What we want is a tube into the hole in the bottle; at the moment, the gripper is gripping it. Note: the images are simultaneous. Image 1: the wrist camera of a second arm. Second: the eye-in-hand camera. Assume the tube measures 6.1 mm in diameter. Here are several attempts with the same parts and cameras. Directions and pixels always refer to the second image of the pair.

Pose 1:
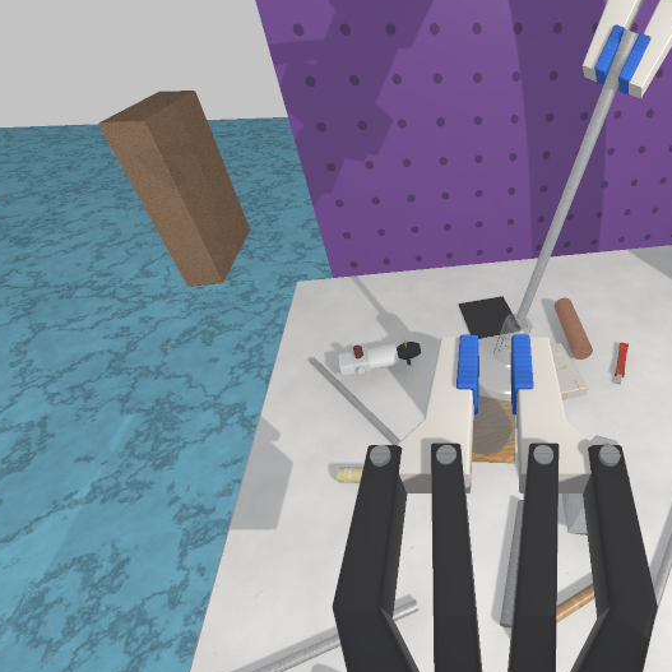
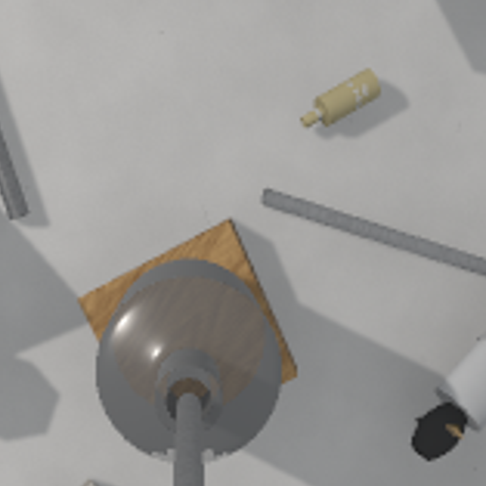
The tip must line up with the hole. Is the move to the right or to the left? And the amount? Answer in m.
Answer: 0.000 m
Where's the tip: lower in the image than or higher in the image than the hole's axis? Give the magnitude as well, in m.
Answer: 0.000 m
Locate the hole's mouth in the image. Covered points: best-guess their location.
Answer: (188, 401)

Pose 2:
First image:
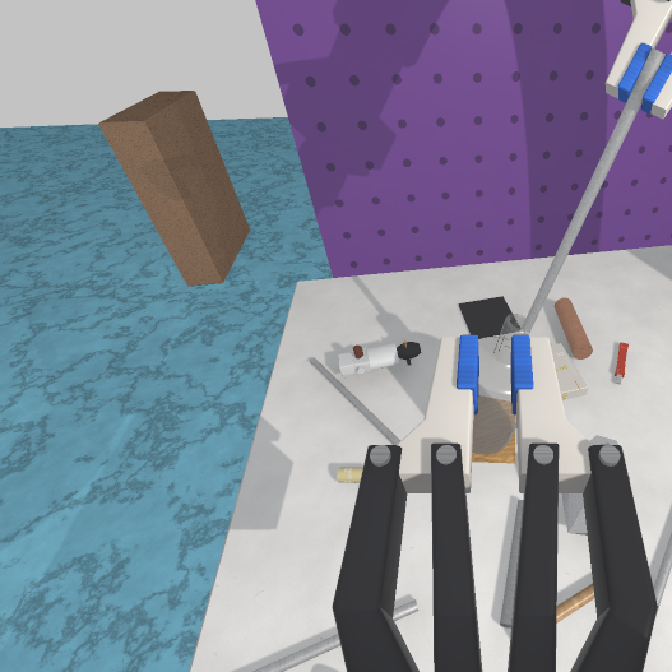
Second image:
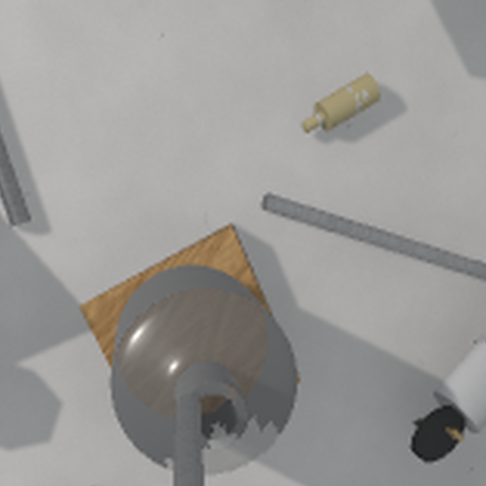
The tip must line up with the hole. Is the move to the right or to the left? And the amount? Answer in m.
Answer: 0.007 m right
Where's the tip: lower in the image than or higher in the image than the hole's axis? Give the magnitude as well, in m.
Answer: 0.004 m higher
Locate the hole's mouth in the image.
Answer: (214, 417)
